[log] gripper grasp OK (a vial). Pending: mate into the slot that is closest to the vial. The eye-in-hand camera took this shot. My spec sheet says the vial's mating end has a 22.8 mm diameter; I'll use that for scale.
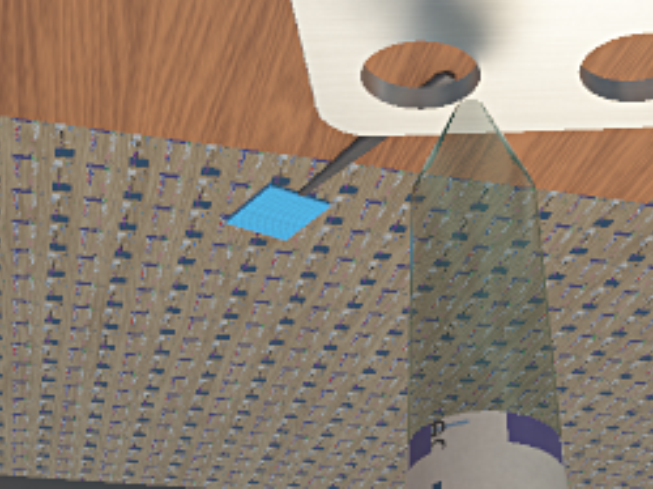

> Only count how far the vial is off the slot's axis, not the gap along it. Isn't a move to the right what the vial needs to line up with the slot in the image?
No

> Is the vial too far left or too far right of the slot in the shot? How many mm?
Right, 10 mm

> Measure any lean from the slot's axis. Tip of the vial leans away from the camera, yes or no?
Yes

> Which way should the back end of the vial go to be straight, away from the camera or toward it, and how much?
Away from the camera, 10 degrees.
